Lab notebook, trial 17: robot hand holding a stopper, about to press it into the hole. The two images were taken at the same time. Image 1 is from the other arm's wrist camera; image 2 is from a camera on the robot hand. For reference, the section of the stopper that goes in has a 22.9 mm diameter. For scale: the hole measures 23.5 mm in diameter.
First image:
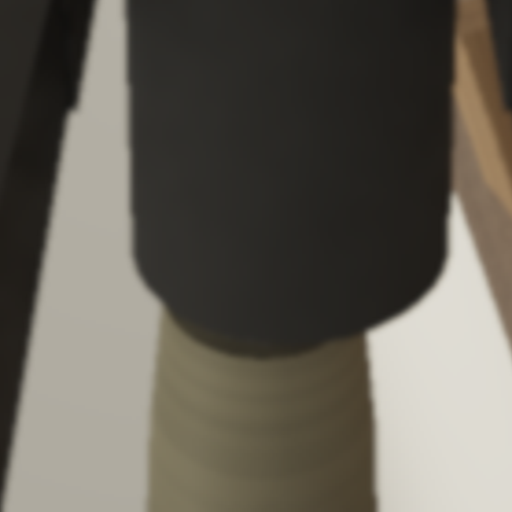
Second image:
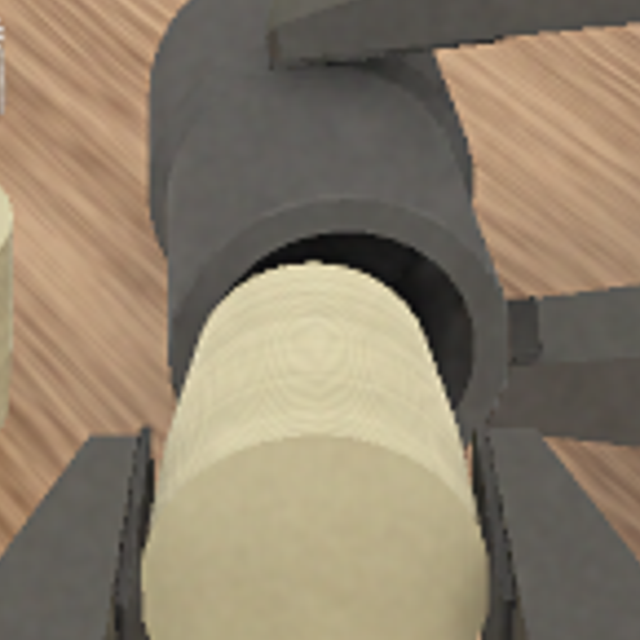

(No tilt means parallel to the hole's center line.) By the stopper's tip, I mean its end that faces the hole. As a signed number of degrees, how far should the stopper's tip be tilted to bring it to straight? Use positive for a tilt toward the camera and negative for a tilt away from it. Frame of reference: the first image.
-4°

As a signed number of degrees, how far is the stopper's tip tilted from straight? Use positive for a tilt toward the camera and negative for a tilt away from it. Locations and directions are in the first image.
+4°

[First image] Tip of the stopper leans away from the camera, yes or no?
No

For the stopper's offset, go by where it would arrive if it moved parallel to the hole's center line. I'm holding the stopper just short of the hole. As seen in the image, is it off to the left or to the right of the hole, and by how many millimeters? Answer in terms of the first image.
To the left, 2.6 mm

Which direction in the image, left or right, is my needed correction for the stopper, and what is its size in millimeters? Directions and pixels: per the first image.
Right, 2.6 mm

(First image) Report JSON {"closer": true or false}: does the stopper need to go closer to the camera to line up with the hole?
{"closer": true}

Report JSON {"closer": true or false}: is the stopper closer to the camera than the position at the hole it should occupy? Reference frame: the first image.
{"closer": false}

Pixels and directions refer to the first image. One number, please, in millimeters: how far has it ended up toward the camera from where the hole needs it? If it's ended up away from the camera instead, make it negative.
-2.7 mm
